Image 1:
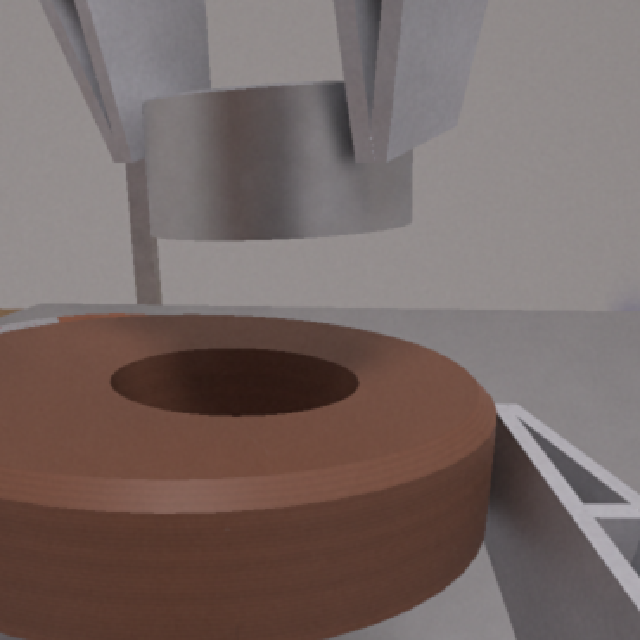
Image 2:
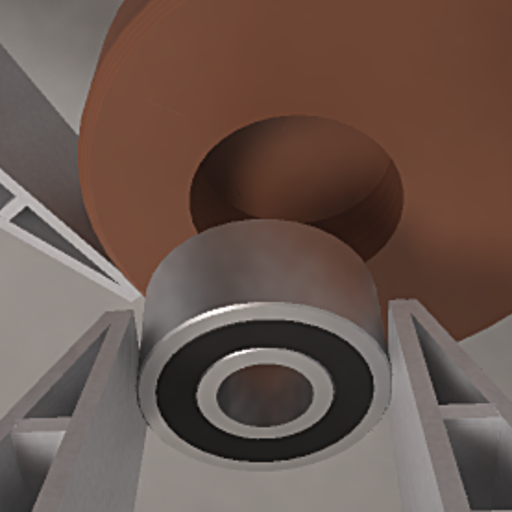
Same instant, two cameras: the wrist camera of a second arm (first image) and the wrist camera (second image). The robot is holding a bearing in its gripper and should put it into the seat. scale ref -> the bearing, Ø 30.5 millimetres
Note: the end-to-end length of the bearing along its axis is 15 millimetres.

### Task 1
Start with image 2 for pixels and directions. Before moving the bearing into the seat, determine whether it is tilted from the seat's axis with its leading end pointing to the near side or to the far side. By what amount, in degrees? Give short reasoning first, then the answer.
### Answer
If it were straight, the bearing would be seen about 46° from end-on
It's seen about 44° from end-on
Its tail end leans 46 - 44 = 2° to the near side, so its leading end points to the far side
=> 2° to the far side
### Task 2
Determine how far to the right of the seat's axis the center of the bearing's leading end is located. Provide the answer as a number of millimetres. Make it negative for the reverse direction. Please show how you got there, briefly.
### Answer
Leading end at [261, 310], seat at [296, 206]
Gap along the axis ≈ 19.0 mm
Pushed straight in, it lands at [262, 218]
Its miss has a component of 33.3 px left
Scale that way ≈ 6.81 px/mm
Offset = 33.3 / 6.81 = 4.9 mm
=> -4.9
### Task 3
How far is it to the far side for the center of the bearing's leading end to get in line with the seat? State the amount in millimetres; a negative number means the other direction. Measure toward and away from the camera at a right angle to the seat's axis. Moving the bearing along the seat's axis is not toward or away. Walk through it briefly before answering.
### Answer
Image 2: leading end at [261, 310], seat at [296, 206]
Image 1: leading end at [279, 226], seat at [233, 377]
Let g be the gap along the axis, d the offset away from image 2's camera, and s the offset to the right in image 2
s ≈ -4.9 mm
In image 2 it looks 13.6 mm out along the axis: 0.63 g + 0.78 d + 0.02 s = 13.6
In image 1 it looks 17.9 mm out along the axis: 0.96 g + 0.21 d + 0.18 s = 17.9
Solving: g = 19.1 mm, d = 2.1 mm
=> -2.1
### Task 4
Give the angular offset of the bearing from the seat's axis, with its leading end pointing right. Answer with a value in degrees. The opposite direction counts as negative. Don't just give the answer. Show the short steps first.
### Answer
Leading end at [261, 310]
10 mm back along its center line: [263, 366]
If it were straight, that would be at [260, 367]
The difference has a component of 3.7 px right
At about 8.12 px/mm, that's 3.7 / 8.12 = 0.5 mm
Its tail end leans asin(0.5 / 10) = 3° that way, so its leading end points left
=> -3
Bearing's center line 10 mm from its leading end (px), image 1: [276, 138]
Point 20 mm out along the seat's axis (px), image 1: [234, 216]
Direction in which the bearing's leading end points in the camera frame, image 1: [0.06, 0.96, 0.26]
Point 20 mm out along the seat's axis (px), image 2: [298, 302]
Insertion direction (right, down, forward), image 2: [0.01, -0.67, 0.74]
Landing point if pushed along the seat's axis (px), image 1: [275, 380]
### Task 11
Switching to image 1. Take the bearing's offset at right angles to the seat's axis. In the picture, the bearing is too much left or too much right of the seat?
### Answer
Too much right
